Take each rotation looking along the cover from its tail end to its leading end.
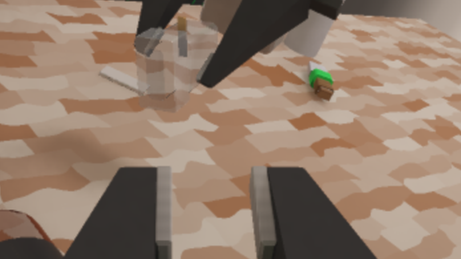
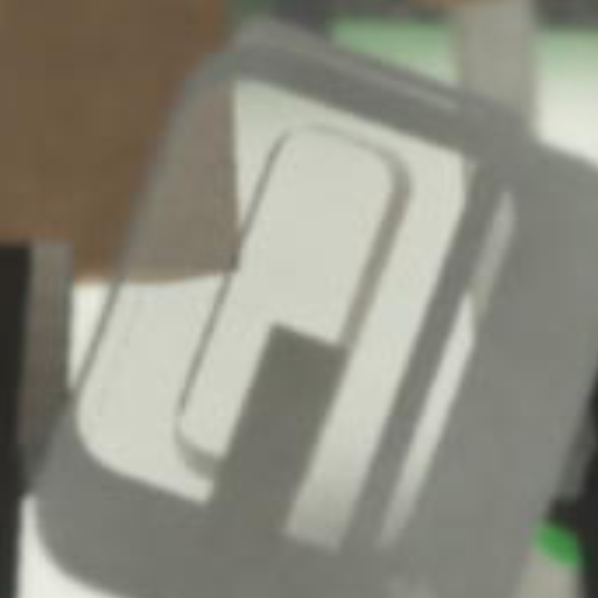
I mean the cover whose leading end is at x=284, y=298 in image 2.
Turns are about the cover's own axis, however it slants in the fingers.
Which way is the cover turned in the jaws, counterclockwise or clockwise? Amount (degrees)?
clockwise, 20°

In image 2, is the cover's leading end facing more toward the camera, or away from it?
away

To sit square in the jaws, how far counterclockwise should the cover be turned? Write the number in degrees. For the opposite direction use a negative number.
20
